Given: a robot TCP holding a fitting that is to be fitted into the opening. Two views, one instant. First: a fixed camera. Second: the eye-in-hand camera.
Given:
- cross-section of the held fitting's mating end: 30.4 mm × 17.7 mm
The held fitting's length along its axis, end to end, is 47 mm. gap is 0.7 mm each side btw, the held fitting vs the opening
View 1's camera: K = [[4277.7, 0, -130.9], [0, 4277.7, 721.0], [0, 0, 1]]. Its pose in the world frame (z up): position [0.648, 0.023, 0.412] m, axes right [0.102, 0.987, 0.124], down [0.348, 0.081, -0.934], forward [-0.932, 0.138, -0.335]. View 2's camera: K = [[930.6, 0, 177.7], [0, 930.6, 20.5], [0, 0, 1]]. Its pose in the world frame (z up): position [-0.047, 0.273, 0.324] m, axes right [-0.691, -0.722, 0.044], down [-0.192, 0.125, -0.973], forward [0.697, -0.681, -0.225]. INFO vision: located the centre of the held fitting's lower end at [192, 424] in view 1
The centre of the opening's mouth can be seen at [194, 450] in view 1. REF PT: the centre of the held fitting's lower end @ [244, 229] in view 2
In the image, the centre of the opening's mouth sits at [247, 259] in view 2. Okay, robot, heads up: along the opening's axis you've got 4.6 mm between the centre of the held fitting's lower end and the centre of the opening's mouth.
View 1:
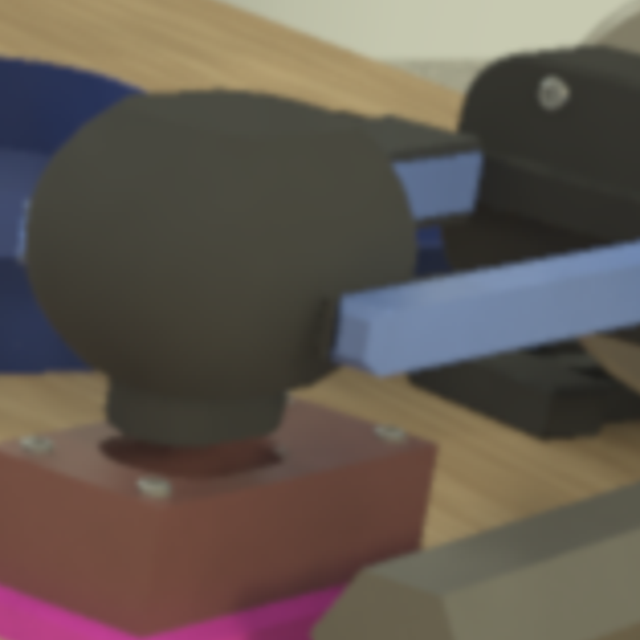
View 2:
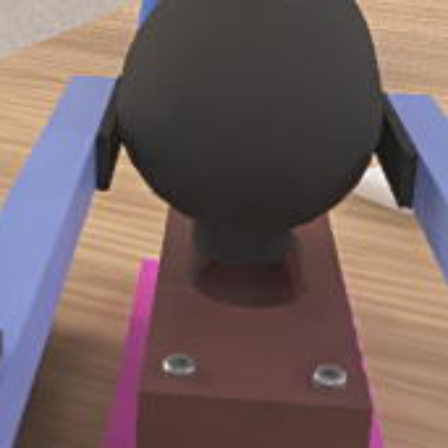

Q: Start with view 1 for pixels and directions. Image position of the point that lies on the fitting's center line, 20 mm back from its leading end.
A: [213, 292]
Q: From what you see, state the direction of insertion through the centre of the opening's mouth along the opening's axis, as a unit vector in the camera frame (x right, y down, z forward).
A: [-0.12, 0.93, 0.34]
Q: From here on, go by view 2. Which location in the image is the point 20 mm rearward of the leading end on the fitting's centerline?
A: [250, 125]
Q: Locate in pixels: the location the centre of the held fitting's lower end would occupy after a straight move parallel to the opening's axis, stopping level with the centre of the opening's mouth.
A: [242, 252]
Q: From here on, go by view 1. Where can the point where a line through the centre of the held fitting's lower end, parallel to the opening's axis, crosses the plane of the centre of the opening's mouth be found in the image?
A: [188, 454]
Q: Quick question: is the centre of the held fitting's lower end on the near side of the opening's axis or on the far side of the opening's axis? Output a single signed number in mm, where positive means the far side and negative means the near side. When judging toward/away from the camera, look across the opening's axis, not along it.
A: -2.9
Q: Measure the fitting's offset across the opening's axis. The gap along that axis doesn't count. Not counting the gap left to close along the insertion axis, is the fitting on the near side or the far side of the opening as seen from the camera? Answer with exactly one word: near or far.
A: near
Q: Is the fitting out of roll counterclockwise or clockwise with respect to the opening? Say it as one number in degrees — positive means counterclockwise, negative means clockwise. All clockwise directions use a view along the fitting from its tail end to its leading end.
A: -5
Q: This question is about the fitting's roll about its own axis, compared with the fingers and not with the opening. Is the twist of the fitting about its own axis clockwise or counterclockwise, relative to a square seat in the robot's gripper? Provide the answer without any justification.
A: clockwise
